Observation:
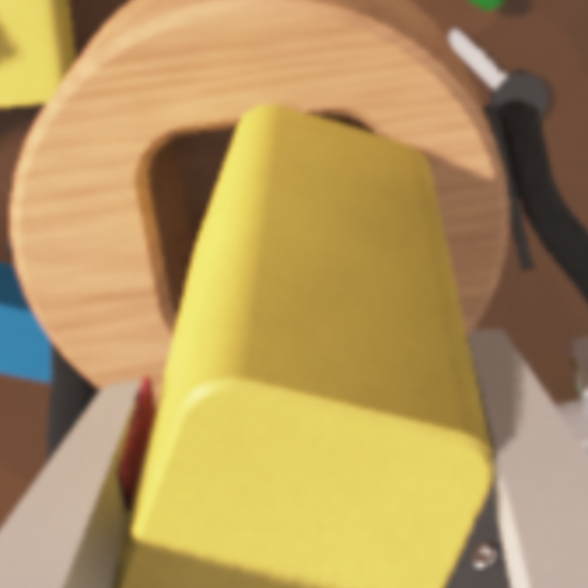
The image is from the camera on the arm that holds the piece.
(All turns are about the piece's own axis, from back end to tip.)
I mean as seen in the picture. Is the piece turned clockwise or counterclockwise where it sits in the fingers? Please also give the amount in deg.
Clockwise, 26.0°

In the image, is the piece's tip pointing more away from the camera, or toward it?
Away

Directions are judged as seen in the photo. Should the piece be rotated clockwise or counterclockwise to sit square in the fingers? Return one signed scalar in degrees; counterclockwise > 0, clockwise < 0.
+26.0

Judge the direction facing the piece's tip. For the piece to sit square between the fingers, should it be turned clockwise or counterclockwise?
Clockwise
